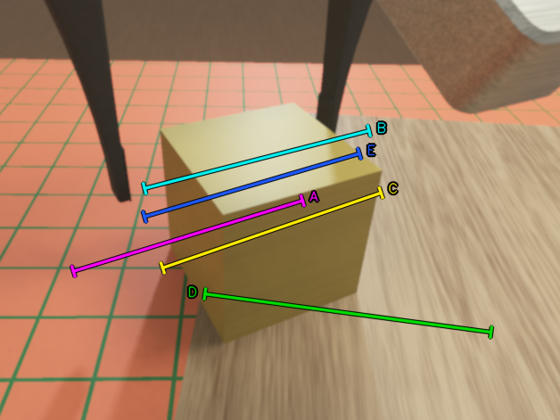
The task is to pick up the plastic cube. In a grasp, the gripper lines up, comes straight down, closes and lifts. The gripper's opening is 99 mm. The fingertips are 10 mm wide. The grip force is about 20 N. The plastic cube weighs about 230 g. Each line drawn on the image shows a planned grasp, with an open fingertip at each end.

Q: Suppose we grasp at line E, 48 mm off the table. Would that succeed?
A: Yes
